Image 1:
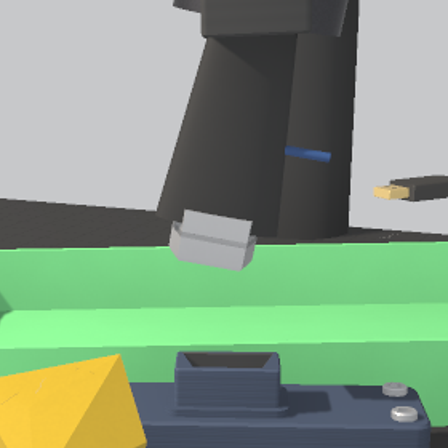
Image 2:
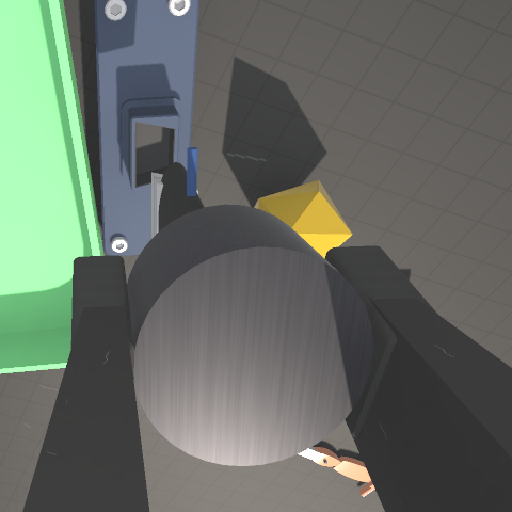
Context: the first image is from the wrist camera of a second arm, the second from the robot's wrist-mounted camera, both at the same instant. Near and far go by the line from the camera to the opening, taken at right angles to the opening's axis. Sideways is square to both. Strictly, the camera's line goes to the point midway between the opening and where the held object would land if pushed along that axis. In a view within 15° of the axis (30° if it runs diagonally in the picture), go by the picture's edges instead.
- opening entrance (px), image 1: [227, 359]
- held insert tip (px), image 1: [209, 260]
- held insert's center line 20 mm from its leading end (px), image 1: [227, 167]
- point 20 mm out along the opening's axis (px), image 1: [229, 270]
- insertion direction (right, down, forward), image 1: [0.01, 0.93, 0.36]
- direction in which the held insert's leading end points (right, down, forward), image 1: [-0.16, 0.91, 0.37]
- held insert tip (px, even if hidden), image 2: [169, 205]
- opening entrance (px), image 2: [154, 154]
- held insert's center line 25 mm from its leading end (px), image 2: [189, 245]
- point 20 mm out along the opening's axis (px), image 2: [164, 186]
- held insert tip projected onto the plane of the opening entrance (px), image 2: [158, 168]
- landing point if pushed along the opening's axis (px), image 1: [208, 361]
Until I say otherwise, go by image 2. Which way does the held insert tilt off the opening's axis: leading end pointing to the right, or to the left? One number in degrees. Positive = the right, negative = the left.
-3
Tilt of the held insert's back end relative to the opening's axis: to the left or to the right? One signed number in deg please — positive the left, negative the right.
-3
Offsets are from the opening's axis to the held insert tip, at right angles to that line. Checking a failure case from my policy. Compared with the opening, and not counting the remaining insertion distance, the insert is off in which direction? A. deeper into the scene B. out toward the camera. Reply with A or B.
A
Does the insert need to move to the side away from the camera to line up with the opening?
No
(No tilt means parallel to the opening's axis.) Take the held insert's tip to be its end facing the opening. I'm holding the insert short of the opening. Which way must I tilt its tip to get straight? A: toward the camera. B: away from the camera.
A
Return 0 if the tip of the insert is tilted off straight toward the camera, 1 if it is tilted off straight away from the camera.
1
